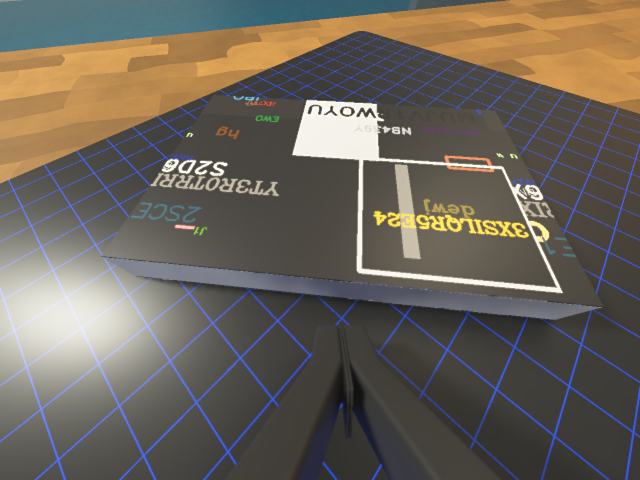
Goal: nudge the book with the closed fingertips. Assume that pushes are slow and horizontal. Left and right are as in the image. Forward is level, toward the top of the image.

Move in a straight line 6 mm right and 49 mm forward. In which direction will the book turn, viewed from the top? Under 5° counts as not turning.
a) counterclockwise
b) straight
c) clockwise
b
